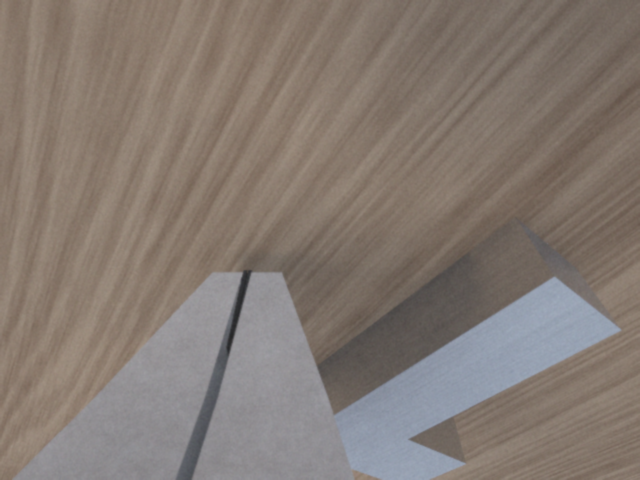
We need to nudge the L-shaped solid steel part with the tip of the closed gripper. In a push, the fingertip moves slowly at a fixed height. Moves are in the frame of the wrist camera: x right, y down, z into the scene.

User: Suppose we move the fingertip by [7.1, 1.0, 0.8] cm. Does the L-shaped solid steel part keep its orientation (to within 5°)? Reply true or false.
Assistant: false

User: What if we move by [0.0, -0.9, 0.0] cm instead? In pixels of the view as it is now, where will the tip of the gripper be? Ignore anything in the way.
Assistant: [251, 254]

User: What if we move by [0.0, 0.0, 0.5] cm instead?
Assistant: [256, 296]
